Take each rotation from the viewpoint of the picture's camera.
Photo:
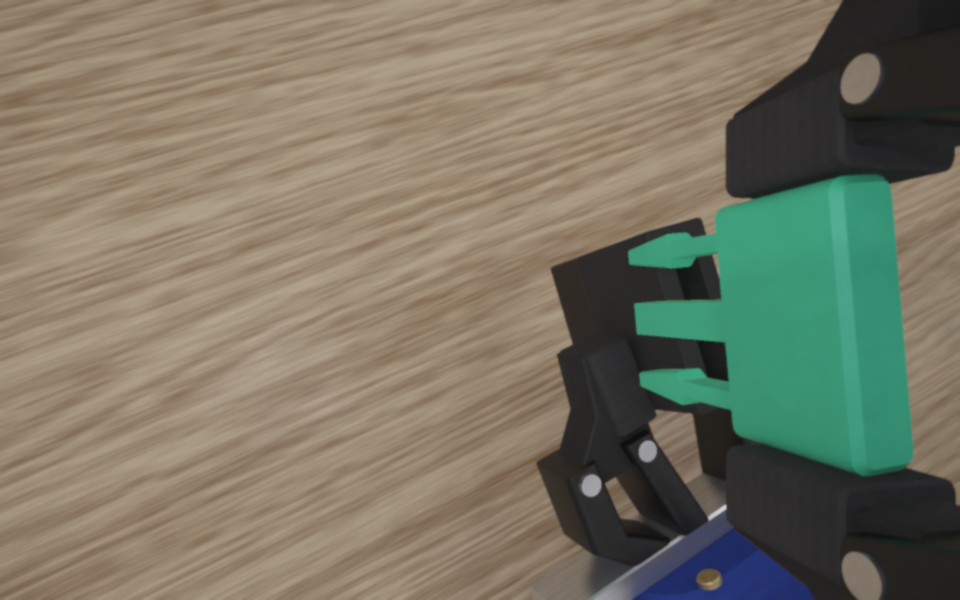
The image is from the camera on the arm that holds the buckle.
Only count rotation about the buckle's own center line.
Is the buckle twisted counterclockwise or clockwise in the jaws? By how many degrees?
counterclockwise, 6°
